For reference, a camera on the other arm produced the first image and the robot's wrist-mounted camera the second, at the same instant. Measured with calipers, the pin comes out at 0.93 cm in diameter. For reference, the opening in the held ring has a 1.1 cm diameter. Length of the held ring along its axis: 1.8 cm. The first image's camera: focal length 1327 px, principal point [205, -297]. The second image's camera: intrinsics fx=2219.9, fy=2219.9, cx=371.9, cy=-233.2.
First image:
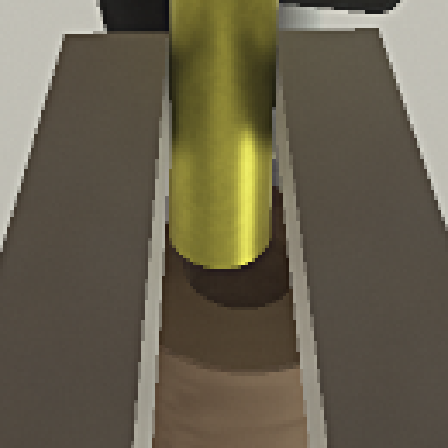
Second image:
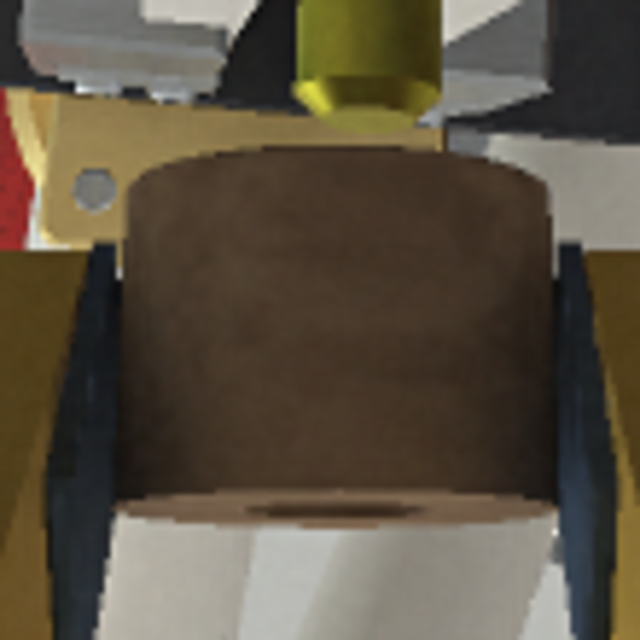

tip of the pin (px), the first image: [219, 245]
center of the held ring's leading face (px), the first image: [240, 266]
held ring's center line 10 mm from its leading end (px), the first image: [235, 348]
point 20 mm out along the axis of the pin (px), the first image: [216, 410]
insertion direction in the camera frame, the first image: [0.01, -0.94, -0.33]
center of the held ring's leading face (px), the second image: [338, 193]
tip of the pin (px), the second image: [367, 120]
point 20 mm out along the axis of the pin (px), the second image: [359, 450]
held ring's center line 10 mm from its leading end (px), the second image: [337, 362]
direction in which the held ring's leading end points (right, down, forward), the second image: [0.00, -0.92, 0.39]
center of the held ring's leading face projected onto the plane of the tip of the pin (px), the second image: [341, 103]
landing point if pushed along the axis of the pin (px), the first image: [241, 219]
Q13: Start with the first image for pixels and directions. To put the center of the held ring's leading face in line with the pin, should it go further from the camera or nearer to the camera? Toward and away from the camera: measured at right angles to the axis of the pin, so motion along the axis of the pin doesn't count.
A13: nearer
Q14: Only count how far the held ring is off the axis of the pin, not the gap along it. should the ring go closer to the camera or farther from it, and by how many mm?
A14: closer to the camera, 4 mm
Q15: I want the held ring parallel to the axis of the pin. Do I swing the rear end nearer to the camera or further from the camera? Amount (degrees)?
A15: further, 1 degree
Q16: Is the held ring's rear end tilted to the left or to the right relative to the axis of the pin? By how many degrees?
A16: left, 1 degree
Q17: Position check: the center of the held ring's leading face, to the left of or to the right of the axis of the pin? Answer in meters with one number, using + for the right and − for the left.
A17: 0.002
